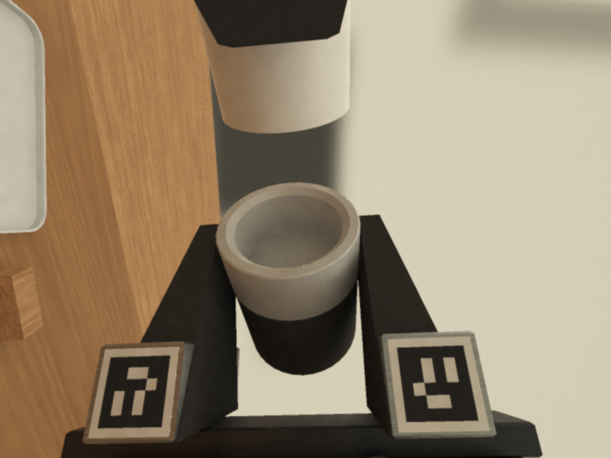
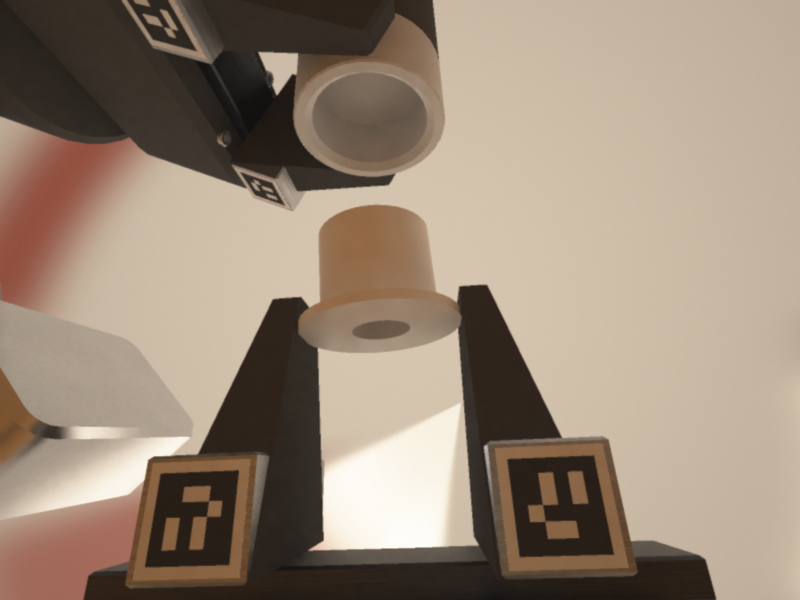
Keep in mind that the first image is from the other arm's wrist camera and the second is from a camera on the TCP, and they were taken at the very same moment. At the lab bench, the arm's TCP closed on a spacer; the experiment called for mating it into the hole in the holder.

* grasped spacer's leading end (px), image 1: (285,108)
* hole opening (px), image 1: (287,222)
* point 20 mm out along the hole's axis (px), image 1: (276,152)
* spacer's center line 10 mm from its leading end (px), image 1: (279,51)
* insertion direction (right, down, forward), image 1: [0.08, 0.74, 0.66]
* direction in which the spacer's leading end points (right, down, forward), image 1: [0.08, 0.78, 0.62]
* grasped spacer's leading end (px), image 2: (373,237)
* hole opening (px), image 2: (370,128)
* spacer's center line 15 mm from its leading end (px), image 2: (378,297)
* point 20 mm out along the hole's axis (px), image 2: (371,194)
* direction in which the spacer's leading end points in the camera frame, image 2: [-0.10, -0.92, 0.38]
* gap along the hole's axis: 29.4 mm
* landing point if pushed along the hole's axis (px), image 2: (372,137)
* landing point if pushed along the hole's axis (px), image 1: (299,221)
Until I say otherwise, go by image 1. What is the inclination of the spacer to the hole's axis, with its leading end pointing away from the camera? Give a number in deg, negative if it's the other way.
-3
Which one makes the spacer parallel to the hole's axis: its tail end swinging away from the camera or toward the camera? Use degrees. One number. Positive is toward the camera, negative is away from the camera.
3
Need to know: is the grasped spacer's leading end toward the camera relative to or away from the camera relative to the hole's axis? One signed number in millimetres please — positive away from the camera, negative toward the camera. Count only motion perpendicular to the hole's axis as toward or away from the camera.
-0.4
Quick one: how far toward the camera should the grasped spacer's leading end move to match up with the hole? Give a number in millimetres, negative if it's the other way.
-0.4
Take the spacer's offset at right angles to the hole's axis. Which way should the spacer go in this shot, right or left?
It should go left.
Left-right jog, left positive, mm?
3.2 mm
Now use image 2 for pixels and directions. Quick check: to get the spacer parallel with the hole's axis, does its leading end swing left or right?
right
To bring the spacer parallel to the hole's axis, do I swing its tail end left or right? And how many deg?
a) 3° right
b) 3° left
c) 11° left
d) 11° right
b
